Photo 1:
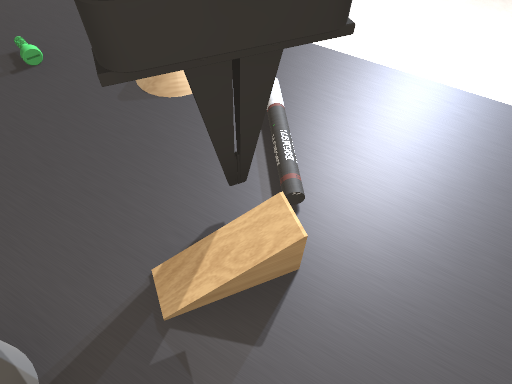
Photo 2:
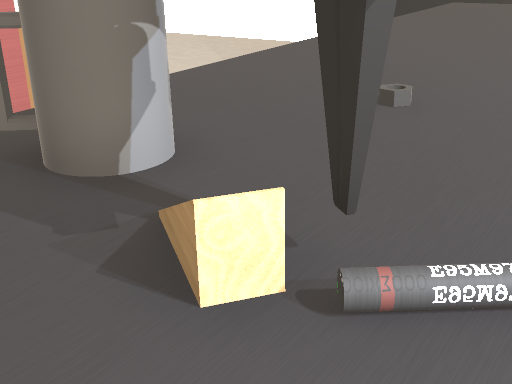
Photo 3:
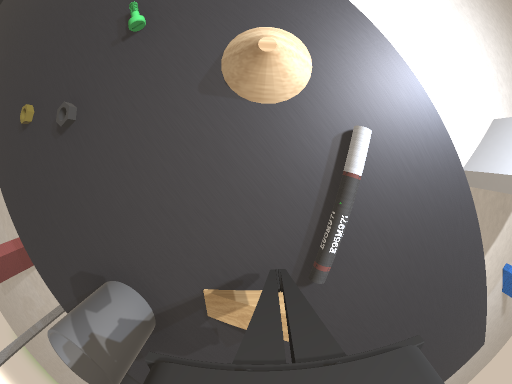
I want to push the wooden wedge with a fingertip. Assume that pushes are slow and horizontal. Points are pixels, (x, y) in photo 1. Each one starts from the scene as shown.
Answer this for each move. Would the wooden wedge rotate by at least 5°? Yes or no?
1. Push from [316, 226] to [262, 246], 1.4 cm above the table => No
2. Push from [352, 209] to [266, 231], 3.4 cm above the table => No
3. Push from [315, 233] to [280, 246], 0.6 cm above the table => No
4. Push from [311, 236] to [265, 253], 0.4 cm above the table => No
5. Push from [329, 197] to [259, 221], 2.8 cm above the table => Yes
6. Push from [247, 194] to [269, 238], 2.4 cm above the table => Yes
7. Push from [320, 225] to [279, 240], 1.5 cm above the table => No
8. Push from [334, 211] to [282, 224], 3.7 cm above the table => No
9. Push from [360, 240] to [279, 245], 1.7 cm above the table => No
